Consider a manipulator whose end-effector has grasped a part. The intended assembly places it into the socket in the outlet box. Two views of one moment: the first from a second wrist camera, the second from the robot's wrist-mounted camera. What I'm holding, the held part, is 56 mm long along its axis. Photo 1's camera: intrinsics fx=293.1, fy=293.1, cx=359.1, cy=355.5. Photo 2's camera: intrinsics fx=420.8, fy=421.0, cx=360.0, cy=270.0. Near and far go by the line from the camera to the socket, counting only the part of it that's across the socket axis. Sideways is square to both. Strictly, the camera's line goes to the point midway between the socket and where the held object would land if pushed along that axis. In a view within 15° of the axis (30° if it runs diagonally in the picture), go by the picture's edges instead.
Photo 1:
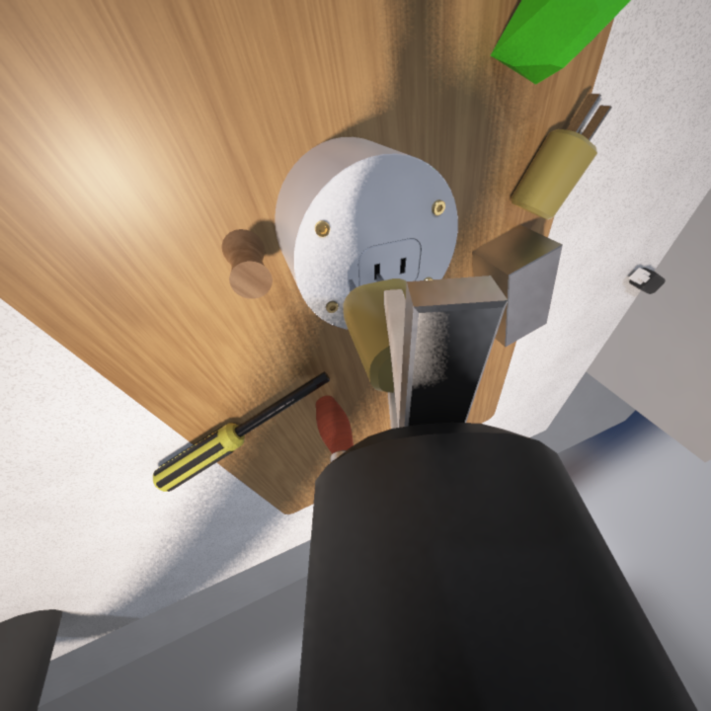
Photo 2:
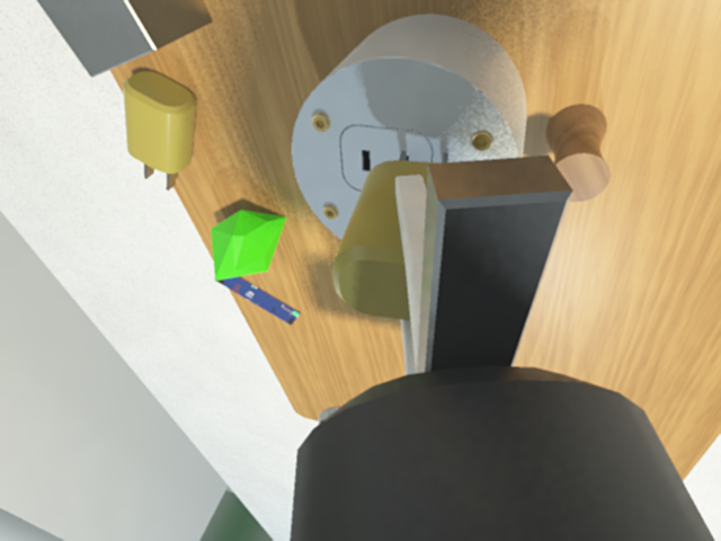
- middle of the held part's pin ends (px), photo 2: [424, 160]
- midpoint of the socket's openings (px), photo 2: [384, 163]

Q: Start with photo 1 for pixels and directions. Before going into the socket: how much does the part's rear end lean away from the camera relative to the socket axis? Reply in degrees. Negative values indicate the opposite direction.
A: -3.5

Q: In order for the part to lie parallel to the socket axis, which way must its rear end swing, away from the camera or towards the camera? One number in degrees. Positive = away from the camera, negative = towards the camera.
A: 3.5
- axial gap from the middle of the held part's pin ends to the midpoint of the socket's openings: 0.8 mm

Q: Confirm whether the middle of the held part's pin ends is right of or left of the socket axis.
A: left

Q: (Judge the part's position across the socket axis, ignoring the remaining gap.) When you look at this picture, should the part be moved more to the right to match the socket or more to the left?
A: right
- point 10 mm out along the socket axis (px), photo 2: [376, 179]

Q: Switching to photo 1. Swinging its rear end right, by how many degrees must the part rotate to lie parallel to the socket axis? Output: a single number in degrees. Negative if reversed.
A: 4.0

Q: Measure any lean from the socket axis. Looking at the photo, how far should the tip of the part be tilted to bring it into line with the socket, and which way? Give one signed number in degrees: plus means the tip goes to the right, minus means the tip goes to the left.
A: -4.0°
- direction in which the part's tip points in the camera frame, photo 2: [0.22, -0.69, 0.69]
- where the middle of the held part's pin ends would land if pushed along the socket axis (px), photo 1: [363, 281]
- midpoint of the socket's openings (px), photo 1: [390, 268]
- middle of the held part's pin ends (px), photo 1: [364, 282]
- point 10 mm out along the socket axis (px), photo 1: [400, 279]
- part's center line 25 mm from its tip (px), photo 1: [383, 313]
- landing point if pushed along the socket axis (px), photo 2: [425, 159]

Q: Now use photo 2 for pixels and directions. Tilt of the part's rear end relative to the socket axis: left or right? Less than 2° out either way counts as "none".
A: right
